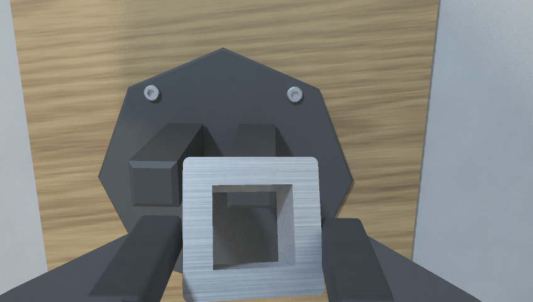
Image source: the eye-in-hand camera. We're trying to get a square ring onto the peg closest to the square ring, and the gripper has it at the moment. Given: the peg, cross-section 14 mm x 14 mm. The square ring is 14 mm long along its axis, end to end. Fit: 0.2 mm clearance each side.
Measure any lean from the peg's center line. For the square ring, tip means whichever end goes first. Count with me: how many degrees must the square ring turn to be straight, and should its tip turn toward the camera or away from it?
28 degrees, toward the camera.
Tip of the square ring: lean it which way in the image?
Right
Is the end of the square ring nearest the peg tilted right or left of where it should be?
left
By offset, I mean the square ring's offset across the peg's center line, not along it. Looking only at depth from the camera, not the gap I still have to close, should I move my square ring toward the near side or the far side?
Toward the far side.
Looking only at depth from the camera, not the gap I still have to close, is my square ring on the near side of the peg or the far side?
It's on the near side.
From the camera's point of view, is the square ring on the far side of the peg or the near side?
The near side
